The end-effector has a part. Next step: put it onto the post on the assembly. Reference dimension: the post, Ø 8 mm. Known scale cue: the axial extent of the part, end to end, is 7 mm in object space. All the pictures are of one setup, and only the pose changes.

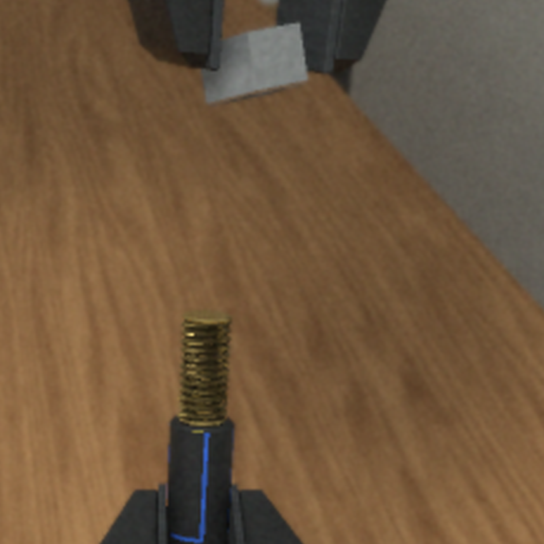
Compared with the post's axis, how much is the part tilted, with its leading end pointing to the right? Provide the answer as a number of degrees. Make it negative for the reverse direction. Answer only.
+13

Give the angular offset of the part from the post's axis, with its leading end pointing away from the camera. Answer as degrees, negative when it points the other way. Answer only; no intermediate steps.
-2

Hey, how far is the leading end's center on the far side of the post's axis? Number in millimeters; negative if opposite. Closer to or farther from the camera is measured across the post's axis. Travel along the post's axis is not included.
-11.6
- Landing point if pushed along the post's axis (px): (242, 331)

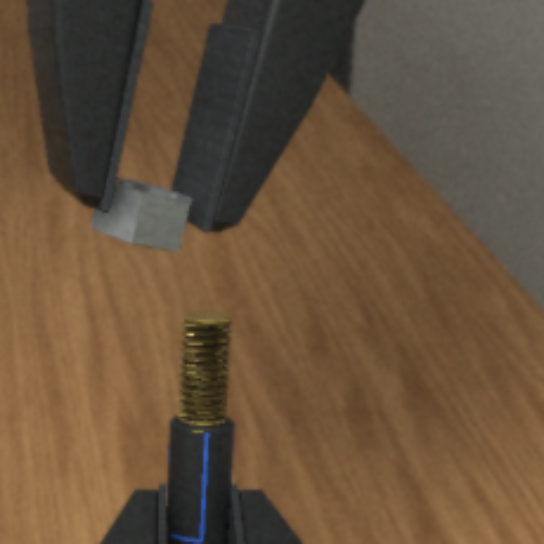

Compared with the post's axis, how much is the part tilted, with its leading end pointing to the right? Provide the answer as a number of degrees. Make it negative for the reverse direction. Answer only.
-12

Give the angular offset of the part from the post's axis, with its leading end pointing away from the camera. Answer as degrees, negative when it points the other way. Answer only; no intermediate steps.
+2

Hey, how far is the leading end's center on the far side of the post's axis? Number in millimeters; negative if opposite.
-4.0
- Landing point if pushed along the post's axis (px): (135, 317)

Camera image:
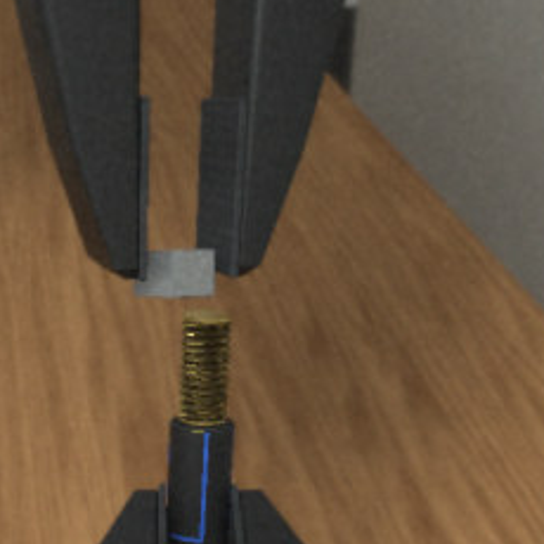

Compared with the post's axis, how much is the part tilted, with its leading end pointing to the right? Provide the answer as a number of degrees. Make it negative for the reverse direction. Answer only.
+2

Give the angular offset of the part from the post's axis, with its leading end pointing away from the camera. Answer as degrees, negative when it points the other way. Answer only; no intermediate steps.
-5

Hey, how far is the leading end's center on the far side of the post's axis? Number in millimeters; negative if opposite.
+11.8
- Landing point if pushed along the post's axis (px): (175, 299)

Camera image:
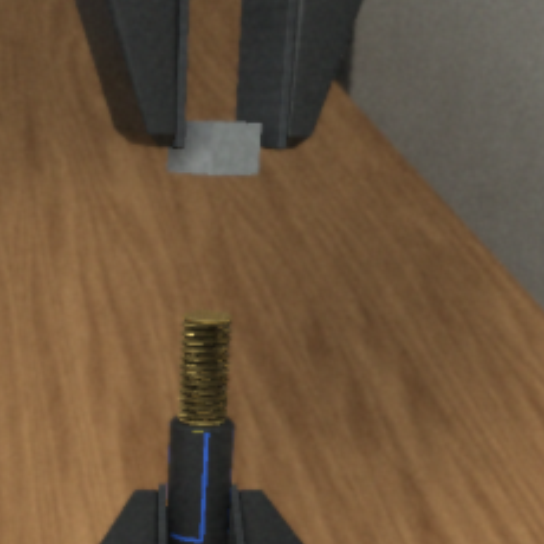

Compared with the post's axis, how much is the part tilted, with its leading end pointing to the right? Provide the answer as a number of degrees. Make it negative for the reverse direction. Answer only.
0

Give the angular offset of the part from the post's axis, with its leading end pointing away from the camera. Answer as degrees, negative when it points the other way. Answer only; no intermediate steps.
0

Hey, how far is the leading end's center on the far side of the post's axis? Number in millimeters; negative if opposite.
0.0
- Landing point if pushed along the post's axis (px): (207, 314)
